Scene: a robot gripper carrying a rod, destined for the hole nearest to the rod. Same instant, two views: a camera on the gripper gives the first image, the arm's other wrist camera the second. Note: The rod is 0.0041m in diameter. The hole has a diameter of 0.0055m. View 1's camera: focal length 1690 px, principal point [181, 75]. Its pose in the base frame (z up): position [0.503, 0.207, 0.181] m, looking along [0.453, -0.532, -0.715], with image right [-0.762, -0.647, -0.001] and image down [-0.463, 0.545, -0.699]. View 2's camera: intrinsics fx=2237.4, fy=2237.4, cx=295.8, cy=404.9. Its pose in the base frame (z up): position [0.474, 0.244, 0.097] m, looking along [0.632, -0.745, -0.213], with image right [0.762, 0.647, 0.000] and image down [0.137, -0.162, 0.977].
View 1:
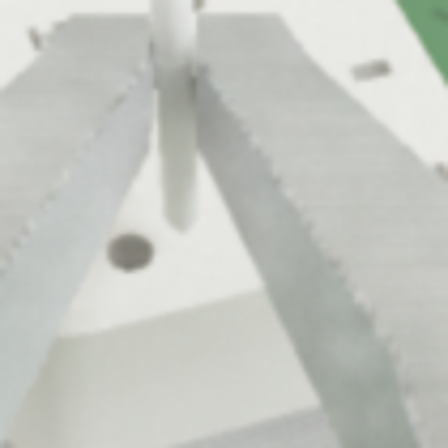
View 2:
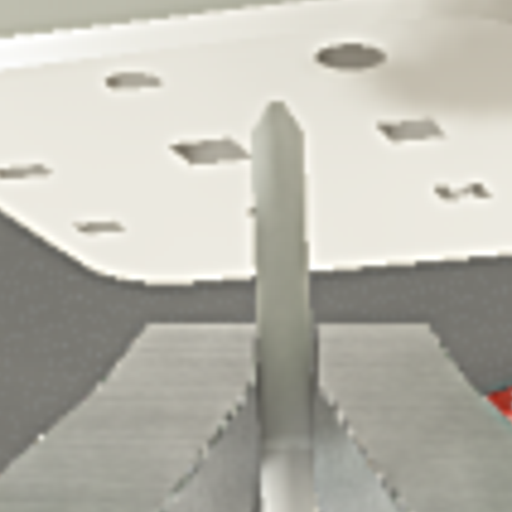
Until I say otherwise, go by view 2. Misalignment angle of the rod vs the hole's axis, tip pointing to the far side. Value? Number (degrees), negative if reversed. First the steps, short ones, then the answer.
If it were straight, the rod would be seen about 70° from end-on
It's seen about 72° from end-on
Its rear end leans 72 - 70 = 2° to the far side, so its tip points to the near side
Final answer: -2
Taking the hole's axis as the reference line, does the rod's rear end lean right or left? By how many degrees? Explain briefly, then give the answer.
Tip at [276, 103]
30 mm back along its center line: [289, 489]
If it were straight, that would be at [275, 487]
The difference has a component of 13.5 px right
At about 13.49 px/mm, that's 13.5 / 13.49 = 1.0 mm
Its rear end leans asin(1.0 / 30) = 2° that way, so its tip points left
Final answer: 2 deg right
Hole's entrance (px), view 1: [130, 252]
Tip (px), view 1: [182, 229]
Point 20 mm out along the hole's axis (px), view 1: [126, 129]
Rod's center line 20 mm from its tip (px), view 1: [175, 99]
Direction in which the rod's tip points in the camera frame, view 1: [0.03, 0.72, 0.69]
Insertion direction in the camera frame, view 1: [0.00, 0.70, 0.72]
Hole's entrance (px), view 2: [350, 57]
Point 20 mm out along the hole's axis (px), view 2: [352, 308]
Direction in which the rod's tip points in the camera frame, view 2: [-0.03, -0.98, 0.18]
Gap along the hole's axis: 3.6 mm
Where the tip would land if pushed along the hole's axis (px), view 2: [276, 58]
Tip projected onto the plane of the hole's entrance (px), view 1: [182, 250]
